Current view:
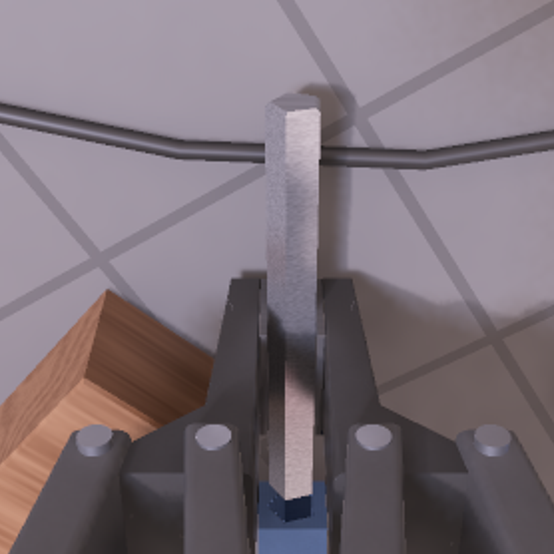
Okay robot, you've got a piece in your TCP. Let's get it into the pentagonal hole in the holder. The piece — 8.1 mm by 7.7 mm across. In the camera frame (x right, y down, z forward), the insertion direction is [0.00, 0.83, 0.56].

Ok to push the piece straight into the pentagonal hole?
Yes. It's lined up and straight, so guide it straight in.
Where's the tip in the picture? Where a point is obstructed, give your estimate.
(292, 486)
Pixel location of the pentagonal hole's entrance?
(292, 504)
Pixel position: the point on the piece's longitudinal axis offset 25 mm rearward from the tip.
(293, 378)
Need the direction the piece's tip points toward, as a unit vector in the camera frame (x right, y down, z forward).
[0.00, 0.83, 0.56]
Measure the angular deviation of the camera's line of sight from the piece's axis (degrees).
45
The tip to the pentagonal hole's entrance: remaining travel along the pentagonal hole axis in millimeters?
4.8 mm
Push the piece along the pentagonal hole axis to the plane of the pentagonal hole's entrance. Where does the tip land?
(292, 504)
